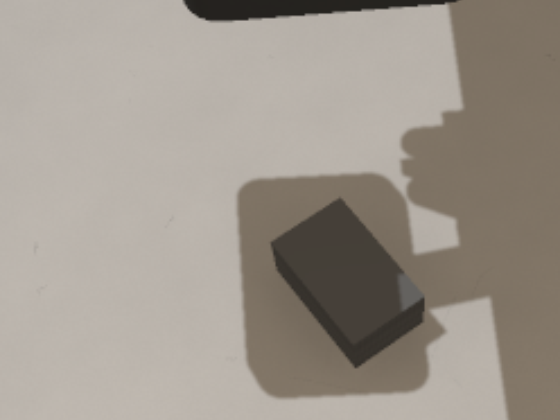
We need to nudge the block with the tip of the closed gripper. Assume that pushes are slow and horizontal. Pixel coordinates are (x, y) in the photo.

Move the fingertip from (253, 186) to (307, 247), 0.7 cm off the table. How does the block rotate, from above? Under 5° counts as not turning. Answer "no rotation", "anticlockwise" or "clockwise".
no rotation
